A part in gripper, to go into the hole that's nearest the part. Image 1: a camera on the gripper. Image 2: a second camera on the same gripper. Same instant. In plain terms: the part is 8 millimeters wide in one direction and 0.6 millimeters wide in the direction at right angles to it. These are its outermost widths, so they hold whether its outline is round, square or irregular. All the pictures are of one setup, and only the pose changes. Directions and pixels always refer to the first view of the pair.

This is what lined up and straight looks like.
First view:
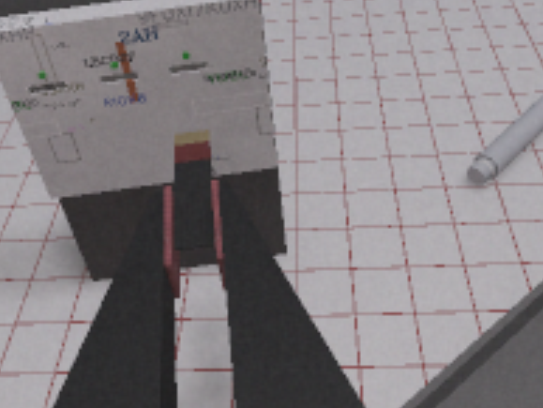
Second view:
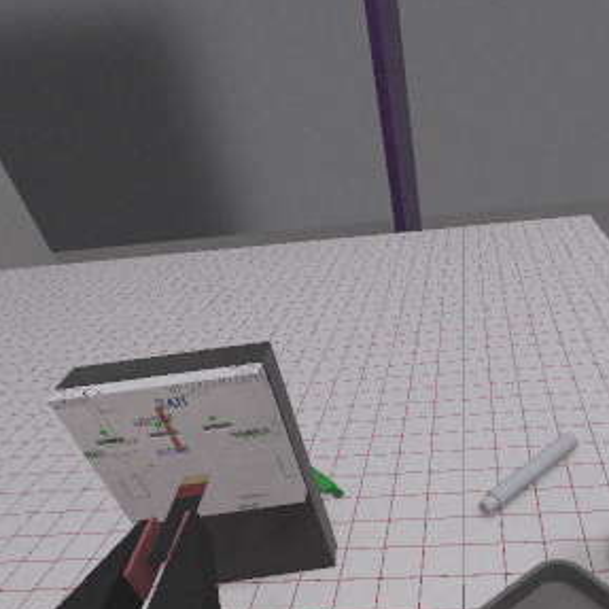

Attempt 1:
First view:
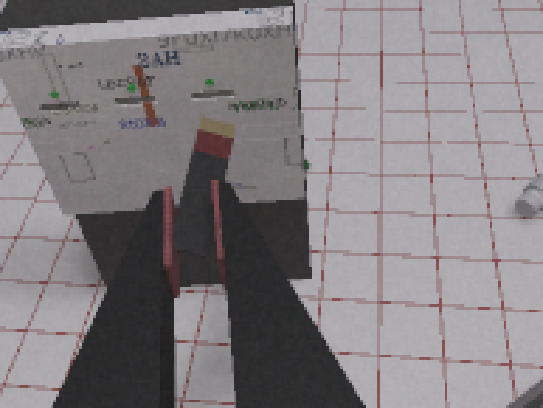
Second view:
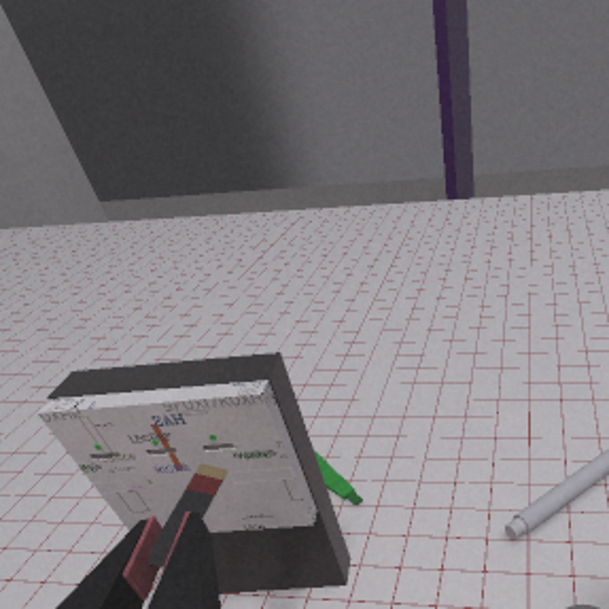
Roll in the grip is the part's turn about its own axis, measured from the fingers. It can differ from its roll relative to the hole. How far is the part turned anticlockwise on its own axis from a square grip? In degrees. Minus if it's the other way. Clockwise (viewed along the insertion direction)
-18
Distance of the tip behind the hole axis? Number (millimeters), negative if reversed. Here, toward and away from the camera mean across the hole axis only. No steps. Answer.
0
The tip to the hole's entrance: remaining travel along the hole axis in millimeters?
10 mm

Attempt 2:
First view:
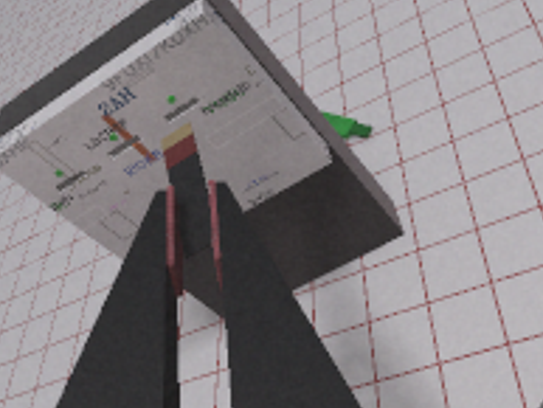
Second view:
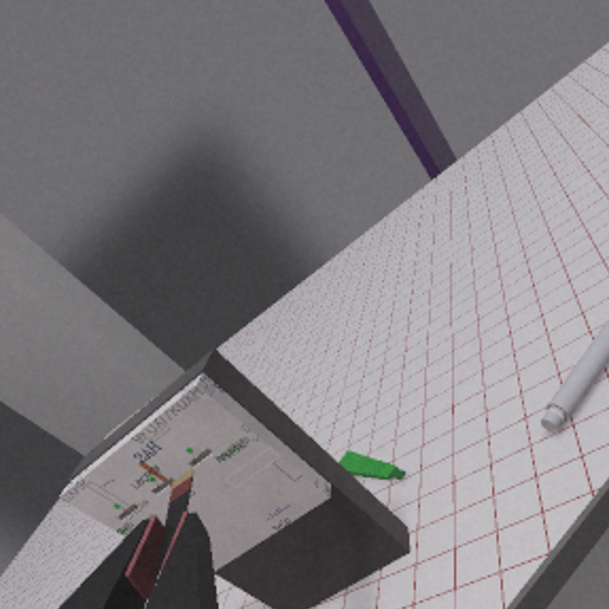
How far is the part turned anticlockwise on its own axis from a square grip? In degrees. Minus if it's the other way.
25
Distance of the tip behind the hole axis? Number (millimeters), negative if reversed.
-2
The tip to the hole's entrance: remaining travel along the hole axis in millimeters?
11 mm
